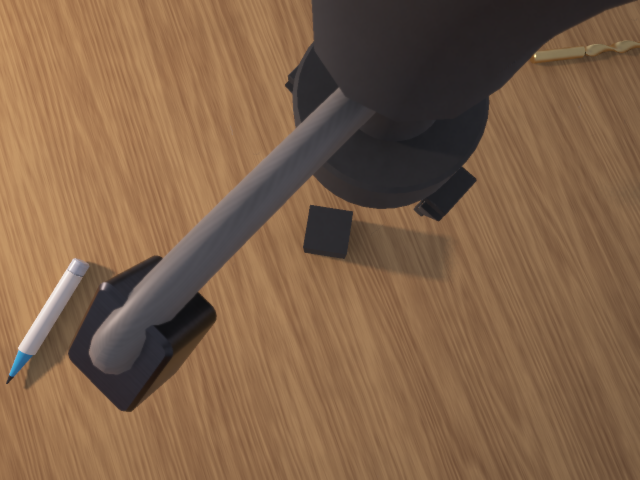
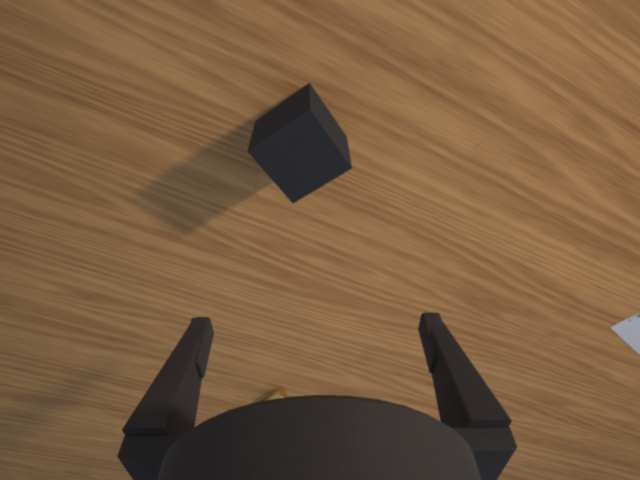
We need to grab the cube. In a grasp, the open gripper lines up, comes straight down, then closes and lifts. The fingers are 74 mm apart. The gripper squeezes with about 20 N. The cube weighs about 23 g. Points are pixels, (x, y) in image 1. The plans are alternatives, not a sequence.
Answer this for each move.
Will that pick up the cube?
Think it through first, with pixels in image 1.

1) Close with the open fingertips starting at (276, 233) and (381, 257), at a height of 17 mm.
Way in: clear.
The fingers overlap it by 12 mm from their tips.
Width at the pads: 29 mm
Once gripped, the pads press on it head-on.
Weight: about 23 g
Center of mass: (327, 232), 9 mm horizontally from the middle of where it's gripped
The pads can hold that.
Answer: Yes.

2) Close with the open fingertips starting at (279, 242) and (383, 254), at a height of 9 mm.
Way in: clear.
The fingers overlap it by 20 mm from their tips.
Width at the pads: 29 mm
Once gripped, the pads press on it head-on.
Weight: about 23 g
Center of mass: (327, 232), 10 mm horizontally from the middle of where it's gripped
The pads can hold that.
Answer: Yes.
